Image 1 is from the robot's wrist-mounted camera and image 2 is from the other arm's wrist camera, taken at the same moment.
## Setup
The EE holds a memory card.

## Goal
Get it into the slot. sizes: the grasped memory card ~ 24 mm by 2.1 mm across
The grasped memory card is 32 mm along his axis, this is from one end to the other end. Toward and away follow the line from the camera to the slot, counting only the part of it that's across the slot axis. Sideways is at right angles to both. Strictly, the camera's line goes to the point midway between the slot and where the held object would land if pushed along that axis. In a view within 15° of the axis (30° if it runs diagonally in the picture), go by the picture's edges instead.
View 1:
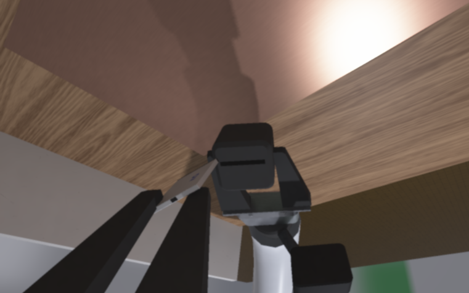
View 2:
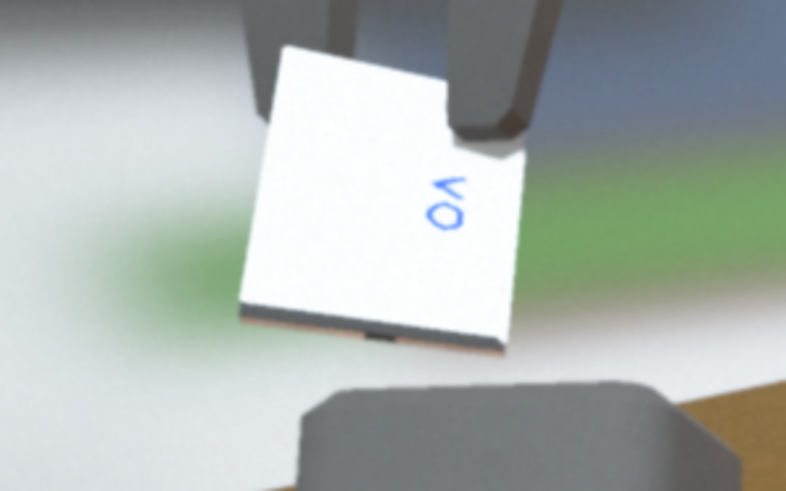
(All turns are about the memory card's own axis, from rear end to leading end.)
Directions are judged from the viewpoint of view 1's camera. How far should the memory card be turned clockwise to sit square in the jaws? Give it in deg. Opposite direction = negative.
27

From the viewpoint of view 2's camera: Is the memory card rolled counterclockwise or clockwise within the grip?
clockwise

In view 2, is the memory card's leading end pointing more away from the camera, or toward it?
toward
